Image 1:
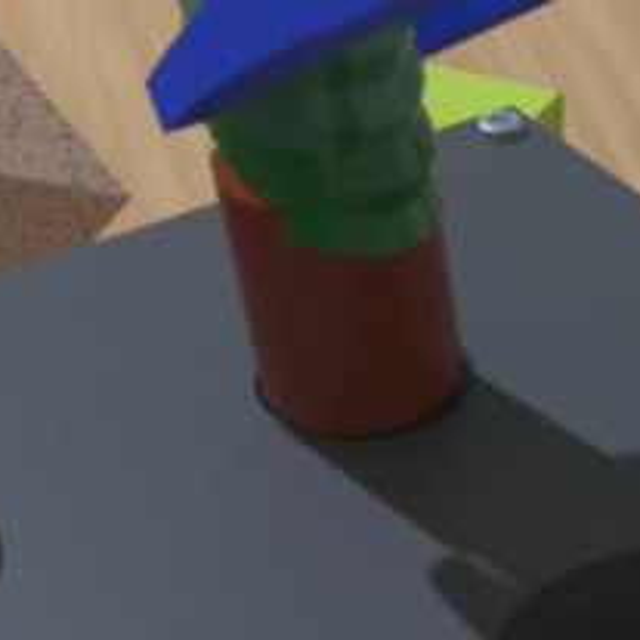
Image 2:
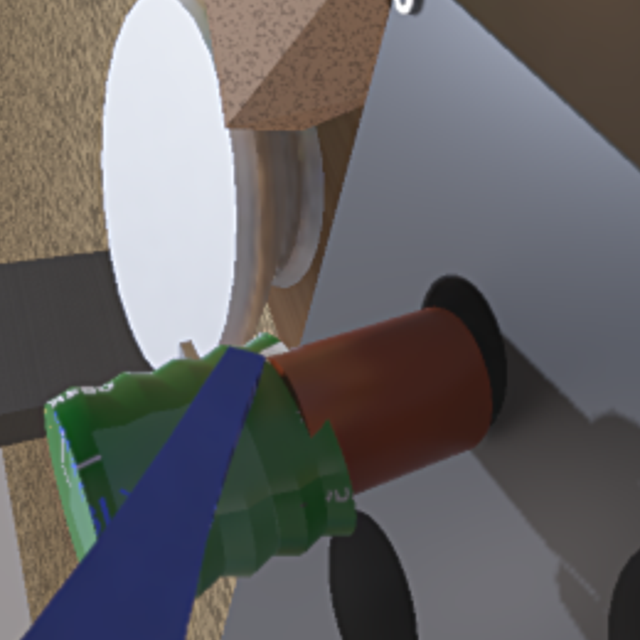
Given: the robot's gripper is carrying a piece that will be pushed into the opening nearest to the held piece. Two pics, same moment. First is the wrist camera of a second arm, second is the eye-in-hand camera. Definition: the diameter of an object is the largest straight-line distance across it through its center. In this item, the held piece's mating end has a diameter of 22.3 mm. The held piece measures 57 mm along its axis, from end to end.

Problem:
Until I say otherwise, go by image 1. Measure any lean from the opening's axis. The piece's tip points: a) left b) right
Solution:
b
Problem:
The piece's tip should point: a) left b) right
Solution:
a
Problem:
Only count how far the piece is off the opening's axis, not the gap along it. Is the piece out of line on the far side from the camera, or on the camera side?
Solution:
On the camera side, 3.2 mm.
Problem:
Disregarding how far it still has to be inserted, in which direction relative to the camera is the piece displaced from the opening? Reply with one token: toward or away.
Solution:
toward
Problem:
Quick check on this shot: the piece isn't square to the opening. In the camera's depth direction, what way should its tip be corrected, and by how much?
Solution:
Toward the camera, 4°
